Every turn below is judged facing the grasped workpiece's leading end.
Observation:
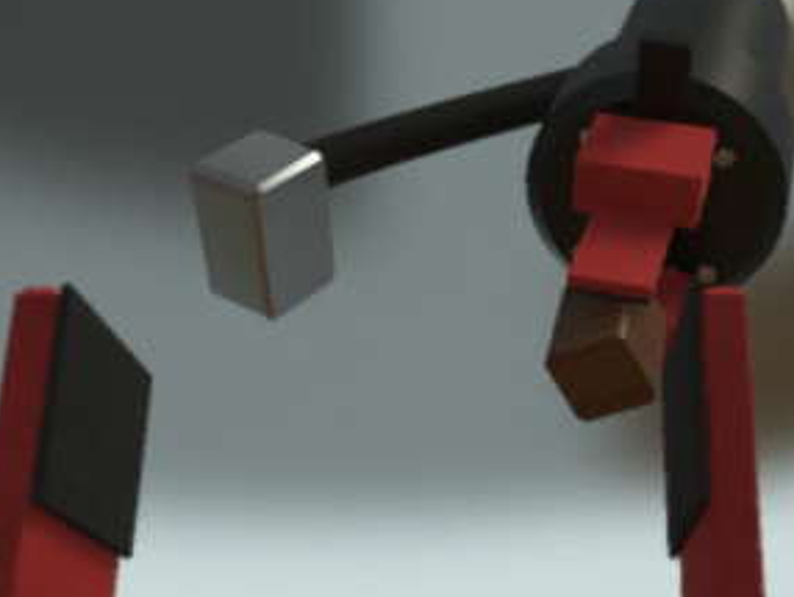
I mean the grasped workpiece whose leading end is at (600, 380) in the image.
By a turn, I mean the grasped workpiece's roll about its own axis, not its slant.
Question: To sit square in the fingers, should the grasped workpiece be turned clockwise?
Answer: yes
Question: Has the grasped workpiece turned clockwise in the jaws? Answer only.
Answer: no
